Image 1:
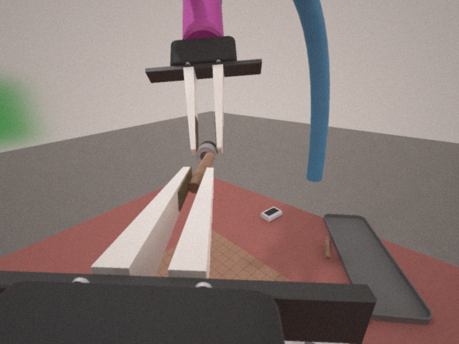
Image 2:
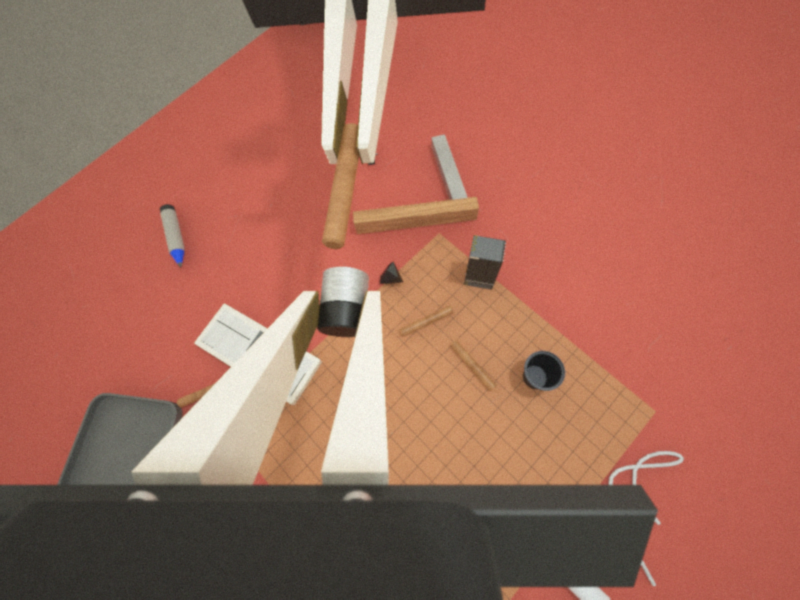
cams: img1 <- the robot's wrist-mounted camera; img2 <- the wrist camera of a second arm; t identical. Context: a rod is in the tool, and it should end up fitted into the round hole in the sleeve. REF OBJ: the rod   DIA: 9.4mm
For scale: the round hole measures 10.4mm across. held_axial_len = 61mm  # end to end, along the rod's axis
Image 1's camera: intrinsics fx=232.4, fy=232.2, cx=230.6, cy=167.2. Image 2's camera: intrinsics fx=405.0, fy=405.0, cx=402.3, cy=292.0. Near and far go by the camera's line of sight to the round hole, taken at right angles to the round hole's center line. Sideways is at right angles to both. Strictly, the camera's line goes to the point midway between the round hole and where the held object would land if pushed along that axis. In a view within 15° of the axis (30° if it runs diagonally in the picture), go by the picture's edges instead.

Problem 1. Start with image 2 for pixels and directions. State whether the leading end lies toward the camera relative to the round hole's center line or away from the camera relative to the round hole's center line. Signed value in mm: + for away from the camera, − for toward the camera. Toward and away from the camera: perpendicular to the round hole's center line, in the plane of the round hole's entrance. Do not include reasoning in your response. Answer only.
-2.4

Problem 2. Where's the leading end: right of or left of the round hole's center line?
left

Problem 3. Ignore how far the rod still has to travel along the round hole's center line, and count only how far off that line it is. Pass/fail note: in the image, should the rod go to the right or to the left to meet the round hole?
To the right

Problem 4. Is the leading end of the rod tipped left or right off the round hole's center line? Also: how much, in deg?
4° left
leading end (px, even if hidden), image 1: (210, 156)
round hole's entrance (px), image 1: (205, 156)
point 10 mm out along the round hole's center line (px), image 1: (204, 160)
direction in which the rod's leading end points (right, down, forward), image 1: [0.09, -0.37, 0.93]
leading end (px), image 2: (332, 245)
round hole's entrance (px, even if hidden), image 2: (346, 275)
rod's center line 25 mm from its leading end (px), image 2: (341, 194)
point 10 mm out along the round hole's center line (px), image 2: (348, 254)
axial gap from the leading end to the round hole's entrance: 12.0 mm
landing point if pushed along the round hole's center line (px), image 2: (330, 272)
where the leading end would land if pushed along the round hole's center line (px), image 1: (211, 152)
